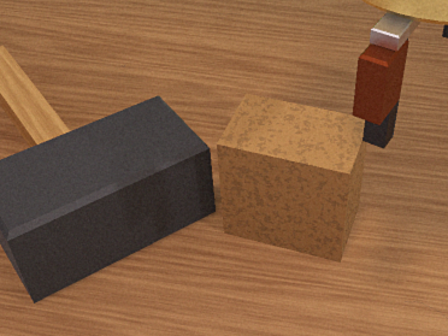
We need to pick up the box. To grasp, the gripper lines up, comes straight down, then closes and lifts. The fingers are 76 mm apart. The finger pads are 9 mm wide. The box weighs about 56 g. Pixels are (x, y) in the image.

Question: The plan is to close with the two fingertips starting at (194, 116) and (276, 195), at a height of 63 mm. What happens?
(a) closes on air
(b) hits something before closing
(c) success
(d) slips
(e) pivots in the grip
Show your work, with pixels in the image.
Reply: Way in: clear.
The fingers overlap it by 7 mm from their tips.
They meet a corner or a slope.
That's too steep for friction to hold.
Answer: d
